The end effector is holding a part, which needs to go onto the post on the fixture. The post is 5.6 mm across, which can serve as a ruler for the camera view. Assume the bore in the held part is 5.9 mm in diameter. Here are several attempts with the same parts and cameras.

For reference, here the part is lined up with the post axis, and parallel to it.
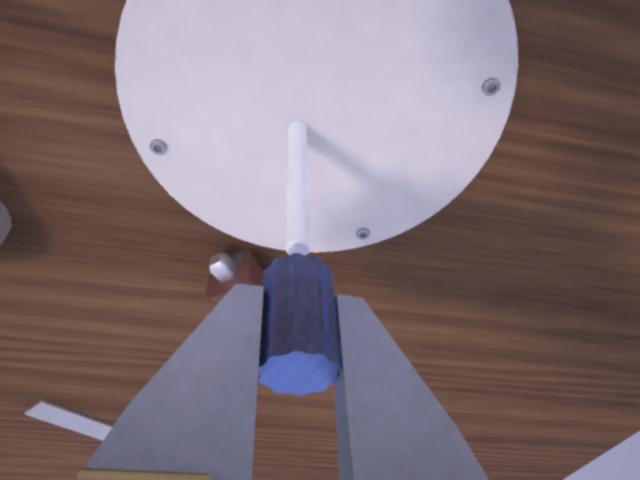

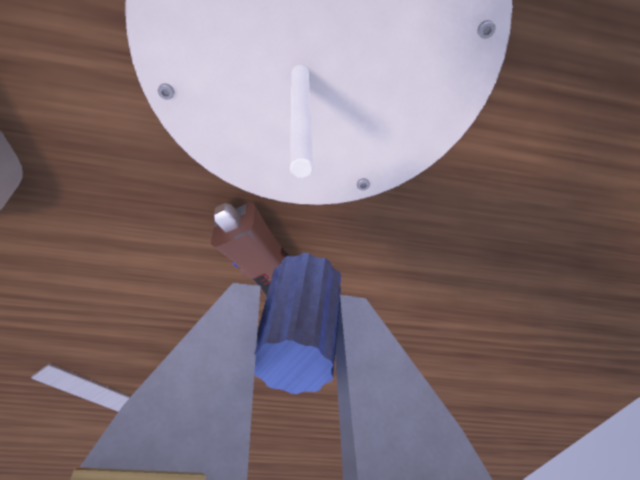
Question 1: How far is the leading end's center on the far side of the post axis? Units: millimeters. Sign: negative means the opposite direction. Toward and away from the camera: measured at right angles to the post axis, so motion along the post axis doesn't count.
10.9
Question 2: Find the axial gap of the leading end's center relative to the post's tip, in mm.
25.8 mm

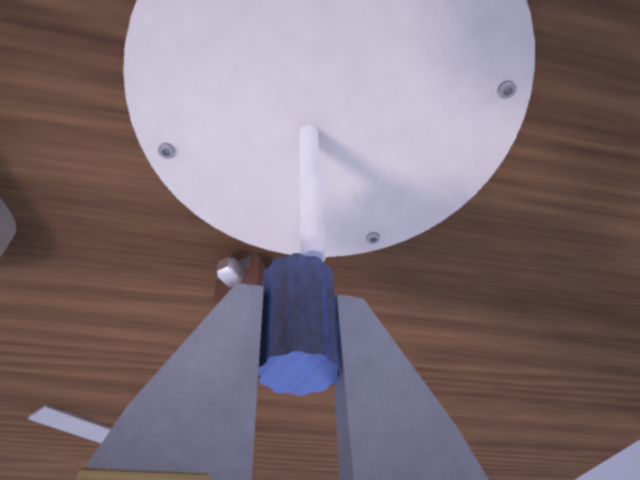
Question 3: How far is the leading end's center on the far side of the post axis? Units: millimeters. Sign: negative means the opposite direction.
0.6
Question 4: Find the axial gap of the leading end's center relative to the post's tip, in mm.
5.1 mm

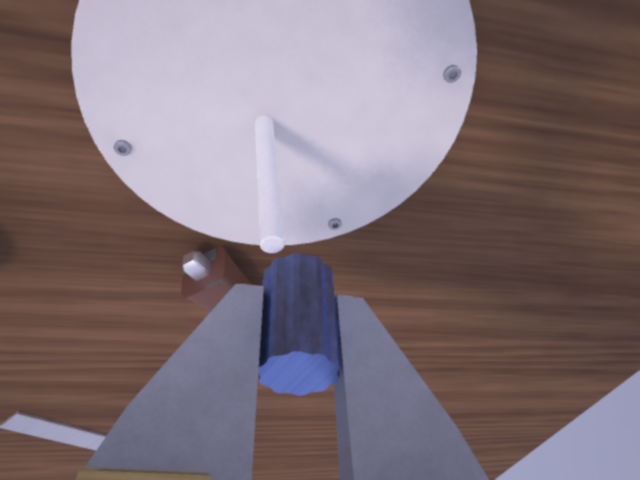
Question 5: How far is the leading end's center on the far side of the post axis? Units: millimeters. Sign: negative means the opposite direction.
0.1
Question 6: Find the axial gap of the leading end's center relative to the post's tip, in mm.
10.2 mm

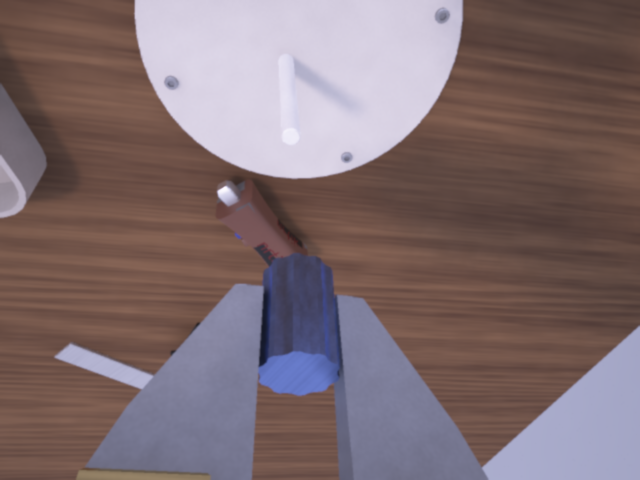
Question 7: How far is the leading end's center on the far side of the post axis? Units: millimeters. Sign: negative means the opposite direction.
1.8
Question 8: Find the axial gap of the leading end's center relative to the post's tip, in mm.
53.1 mm

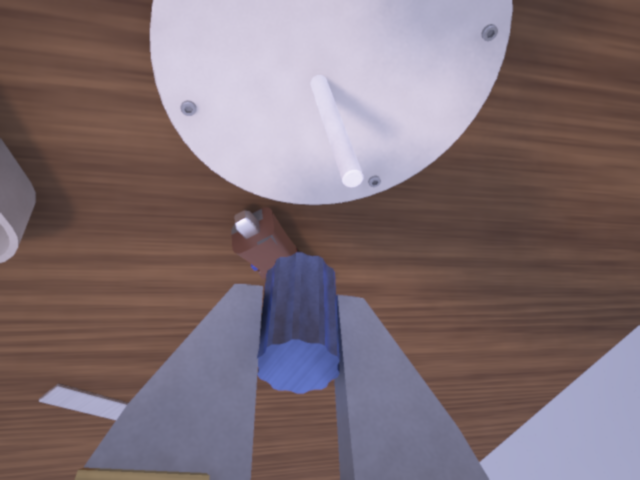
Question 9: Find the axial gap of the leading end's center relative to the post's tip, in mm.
28.3 mm

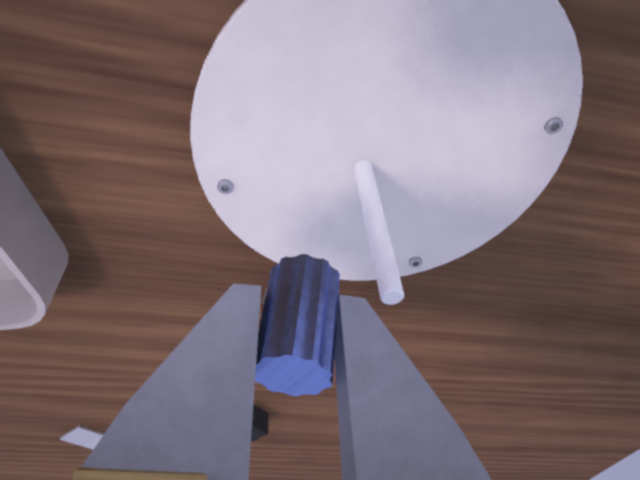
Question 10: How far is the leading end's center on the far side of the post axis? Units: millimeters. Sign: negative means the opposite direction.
-13.3
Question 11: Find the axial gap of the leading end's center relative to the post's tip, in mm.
1.6 mm
